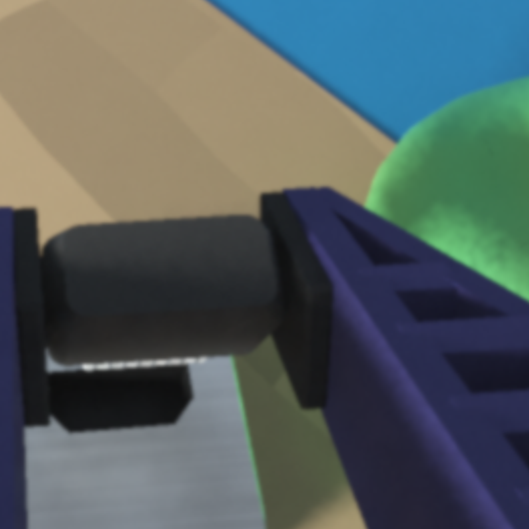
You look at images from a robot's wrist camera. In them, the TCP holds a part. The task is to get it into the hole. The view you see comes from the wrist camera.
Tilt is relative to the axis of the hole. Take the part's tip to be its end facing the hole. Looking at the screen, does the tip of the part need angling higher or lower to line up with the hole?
Lower

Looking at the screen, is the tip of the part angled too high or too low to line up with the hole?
Too high

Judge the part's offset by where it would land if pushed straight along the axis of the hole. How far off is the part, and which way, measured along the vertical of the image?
2.5 mm toward the top

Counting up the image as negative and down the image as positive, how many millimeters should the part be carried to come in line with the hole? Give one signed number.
+2.5 mm
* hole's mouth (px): (118, 396)
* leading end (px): (140, 332)
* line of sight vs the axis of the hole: 14°

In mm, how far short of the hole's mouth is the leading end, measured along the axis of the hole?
Can't tell exactly from nearly end-on: probably 9 to 23 mm. A look from the side would help.
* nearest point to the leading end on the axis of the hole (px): (121, 354)
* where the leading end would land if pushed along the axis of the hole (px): (134, 377)
